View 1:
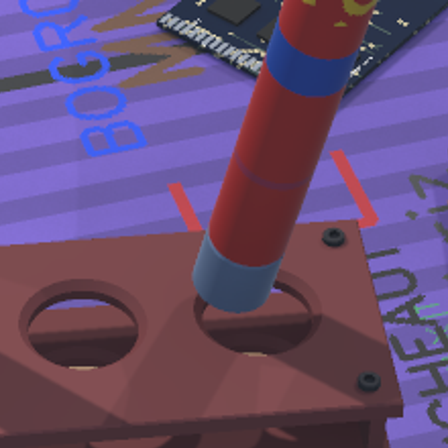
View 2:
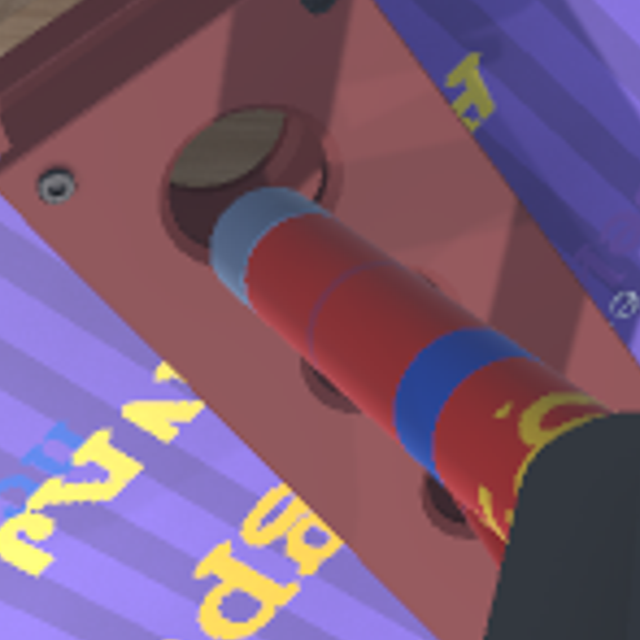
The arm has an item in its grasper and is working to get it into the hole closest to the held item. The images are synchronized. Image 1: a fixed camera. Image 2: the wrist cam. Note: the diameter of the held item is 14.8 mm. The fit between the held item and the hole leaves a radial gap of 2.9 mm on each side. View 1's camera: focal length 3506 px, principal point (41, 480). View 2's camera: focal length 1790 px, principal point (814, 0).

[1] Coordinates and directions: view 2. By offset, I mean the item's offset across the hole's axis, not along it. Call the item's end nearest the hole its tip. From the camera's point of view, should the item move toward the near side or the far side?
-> Toward the near side.
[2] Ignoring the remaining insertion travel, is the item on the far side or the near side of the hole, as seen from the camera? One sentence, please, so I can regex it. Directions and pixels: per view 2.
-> It is on the far side.
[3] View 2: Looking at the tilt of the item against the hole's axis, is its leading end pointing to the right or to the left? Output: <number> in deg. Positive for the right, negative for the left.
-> -8
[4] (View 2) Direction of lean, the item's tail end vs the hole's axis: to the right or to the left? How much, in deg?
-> 8° right
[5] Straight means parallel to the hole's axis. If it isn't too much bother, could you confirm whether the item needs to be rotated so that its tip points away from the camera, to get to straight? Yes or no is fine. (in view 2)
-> No
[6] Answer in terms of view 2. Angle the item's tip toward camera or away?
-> toward
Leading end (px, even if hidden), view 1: (230, 284)
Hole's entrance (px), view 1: (257, 310)
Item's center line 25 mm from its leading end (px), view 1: (260, 199)
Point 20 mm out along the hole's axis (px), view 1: (263, 231)
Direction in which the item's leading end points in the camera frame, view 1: [-0.17, 0.56, 0.81]
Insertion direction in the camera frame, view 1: [0.00, 0.68, 0.73]
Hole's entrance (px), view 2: (253, 187)
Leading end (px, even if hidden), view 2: (265, 241)
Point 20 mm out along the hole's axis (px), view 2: (300, 260)
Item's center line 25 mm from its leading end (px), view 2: (334, 295)
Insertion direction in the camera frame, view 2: [-0.52, -0.36, 0.77]
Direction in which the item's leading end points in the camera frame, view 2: [-0.57, -0.15, 0.81]
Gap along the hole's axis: 4.4 mm
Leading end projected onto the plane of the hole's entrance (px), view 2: (256, 225)
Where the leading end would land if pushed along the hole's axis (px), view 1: (229, 301)
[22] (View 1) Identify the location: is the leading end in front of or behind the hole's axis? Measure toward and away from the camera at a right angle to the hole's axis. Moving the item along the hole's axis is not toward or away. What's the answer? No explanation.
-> Behind
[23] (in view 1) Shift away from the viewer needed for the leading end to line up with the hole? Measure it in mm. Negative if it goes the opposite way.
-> -1.8
